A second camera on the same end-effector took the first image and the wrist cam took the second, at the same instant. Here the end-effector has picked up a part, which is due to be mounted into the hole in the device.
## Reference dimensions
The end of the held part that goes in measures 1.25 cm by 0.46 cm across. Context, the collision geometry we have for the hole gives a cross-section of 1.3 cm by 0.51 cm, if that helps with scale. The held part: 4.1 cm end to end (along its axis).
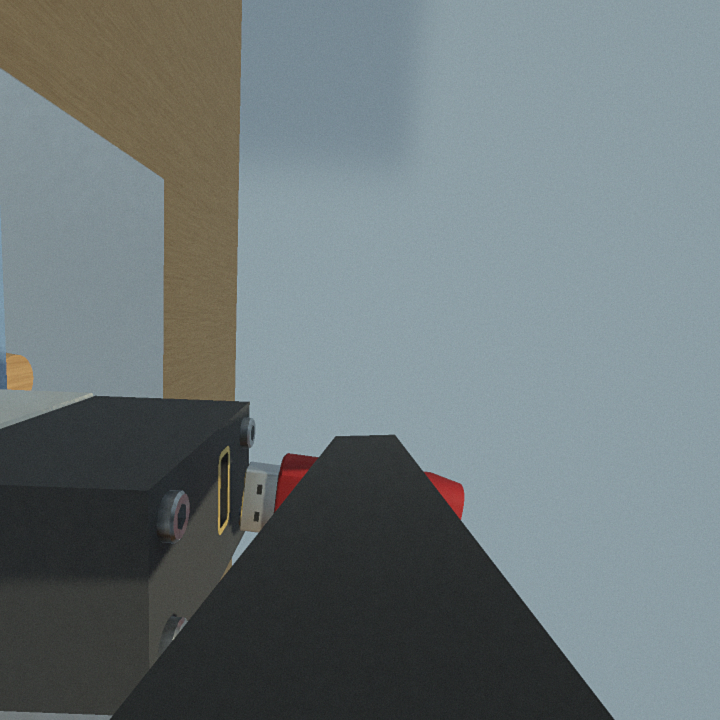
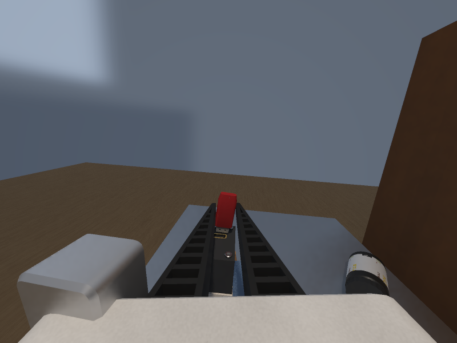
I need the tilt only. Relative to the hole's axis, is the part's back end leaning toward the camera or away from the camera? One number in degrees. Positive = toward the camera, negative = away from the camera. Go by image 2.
0

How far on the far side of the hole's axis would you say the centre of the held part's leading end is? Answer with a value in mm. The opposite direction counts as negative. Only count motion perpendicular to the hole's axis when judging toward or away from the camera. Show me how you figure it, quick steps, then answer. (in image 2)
Image 2: tip at (222, 231), hole at (219, 235)
Image 1: tip at (244, 495), hole at (223, 489)
Let g be the gap along the axis, d the offset away from image 2's camera, and s the offset to the right in image 2
s ≈ 2.8 mm
In image 2 it looks 4.5 mm out along the axis: 0.82 g + 0.57 d - 0.01 s = 4.5
In image 1 it looks 4.0 mm out along the axis: 0.97 g + 0.22 d + 0.11 s = 4.0
Solving: g = 3.0 mm, d = 3.7 mm
Answer: 3.7

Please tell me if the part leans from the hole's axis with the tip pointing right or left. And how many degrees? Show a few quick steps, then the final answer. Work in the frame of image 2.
Tip at (222, 231)
30 mm back along its center line: (226, 204)
If it were straight, that would be at (223, 203)
The difference has a component of 3.1 px right
At about 1.03 px/mm, that's 3.1 / 1.03 = 3.0 mm
Its back end leans asin(3.0 / 30) = 6° that way, so its tip points left
Answer: Left, 6°

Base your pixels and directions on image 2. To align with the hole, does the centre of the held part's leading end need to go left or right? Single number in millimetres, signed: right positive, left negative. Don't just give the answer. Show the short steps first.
Tip at (222, 231), hole at (219, 235)
Gap along the axis ≈ 2.9 mm
Pushed straight in, it lands at (221, 233)
Its miss has a component of 2.8 px right
Scale that way ≈ 0.99 px/mm
Offset = 2.8 / 0.99 = 2.8 mm
Answer: -2.8
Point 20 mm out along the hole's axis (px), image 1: (333, 493)
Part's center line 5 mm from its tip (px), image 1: (270, 498)
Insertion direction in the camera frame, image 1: [-1.00, -0.04, 0.00]
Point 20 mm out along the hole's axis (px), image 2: (220, 217)
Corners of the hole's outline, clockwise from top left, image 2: (212, 233), (225, 234), (225, 237), (212, 236)
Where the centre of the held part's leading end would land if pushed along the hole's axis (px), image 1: (229, 494)
